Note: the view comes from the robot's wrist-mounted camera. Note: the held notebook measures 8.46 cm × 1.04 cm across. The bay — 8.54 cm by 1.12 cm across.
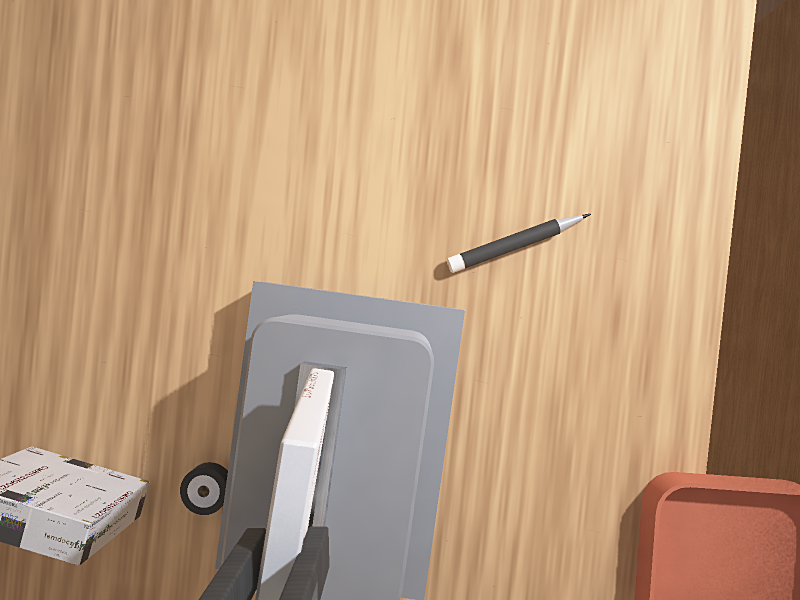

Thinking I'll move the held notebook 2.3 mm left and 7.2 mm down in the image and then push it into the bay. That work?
Not yet. Tilt the held notebook's tail end 7° left and 5° up in the image, pivoting on its leading end. Twist it 2° counterclockwise, as seen from its tail end. Then make that move, and guide it straight in.

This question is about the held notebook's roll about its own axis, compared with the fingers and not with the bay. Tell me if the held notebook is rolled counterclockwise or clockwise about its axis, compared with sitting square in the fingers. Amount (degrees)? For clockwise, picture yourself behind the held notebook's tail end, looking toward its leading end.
clockwise, 12°

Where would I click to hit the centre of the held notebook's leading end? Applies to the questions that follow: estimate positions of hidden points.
(308, 458)

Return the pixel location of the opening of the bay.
(309, 464)

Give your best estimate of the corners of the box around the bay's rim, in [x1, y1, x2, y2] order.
[286, 375, 332, 552]

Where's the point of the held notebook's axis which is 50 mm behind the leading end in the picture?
(292, 521)

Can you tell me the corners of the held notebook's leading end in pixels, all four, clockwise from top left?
(313, 368), (332, 371), (302, 545), (284, 543)

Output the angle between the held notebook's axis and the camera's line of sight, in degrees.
25°

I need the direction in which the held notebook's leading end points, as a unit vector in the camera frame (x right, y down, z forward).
[-0.09, -0.10, 0.99]

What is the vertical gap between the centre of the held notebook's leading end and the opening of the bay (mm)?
12.1 mm

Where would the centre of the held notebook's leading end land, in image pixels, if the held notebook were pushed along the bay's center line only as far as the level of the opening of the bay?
(313, 449)

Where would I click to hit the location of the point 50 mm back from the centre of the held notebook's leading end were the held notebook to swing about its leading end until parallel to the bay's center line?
(275, 510)

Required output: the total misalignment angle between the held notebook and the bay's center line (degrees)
8°
